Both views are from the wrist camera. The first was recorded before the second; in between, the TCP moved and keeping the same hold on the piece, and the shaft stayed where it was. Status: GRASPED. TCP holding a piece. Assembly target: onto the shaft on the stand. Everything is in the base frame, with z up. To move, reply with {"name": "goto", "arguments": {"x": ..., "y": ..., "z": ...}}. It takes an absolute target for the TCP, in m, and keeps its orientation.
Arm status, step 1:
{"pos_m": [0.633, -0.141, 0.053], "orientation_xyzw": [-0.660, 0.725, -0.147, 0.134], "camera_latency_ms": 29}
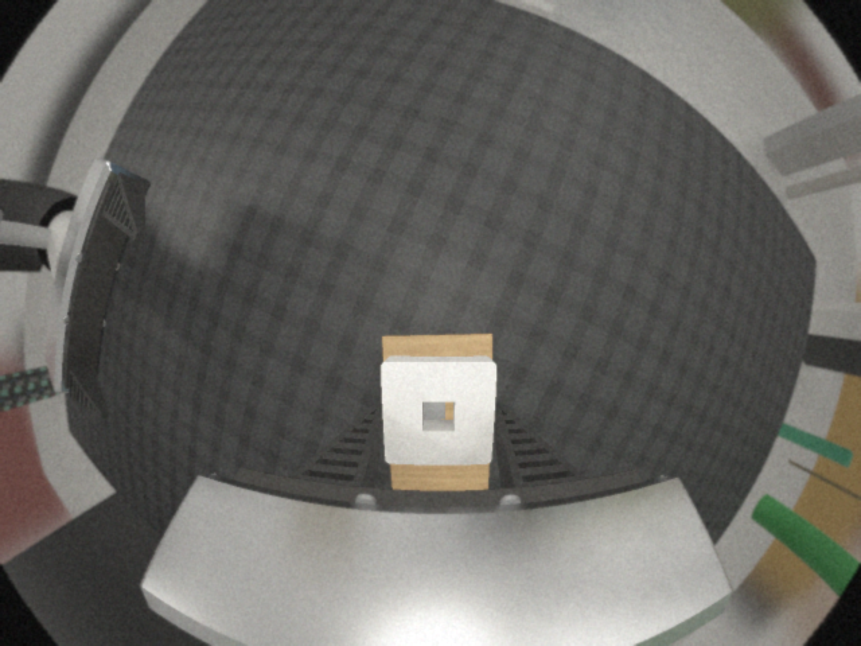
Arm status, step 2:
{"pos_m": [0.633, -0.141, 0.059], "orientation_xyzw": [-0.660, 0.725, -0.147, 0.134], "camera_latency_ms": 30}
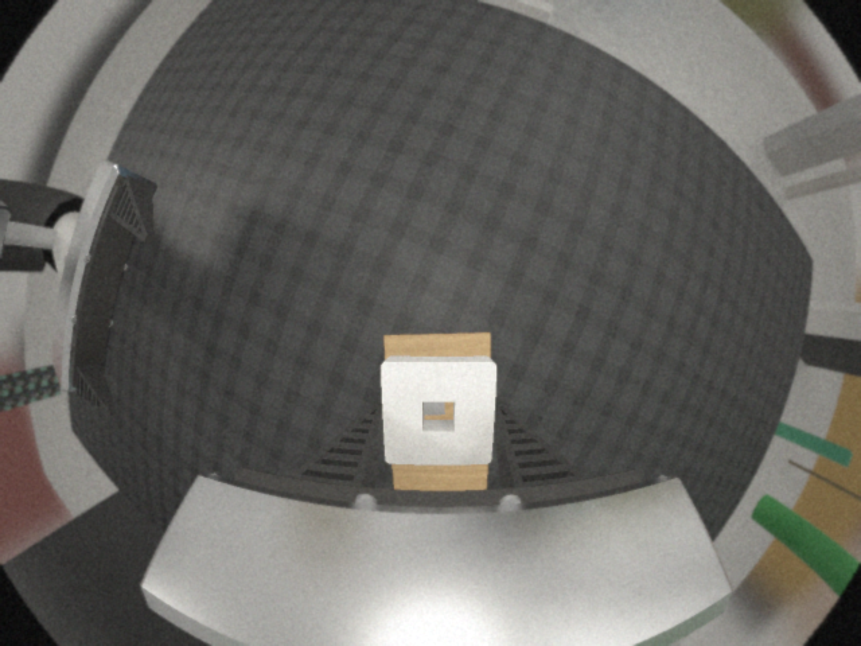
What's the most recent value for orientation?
[-0.660, 0.725, -0.147, 0.134]
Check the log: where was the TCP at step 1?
[0.633, -0.141, 0.053]
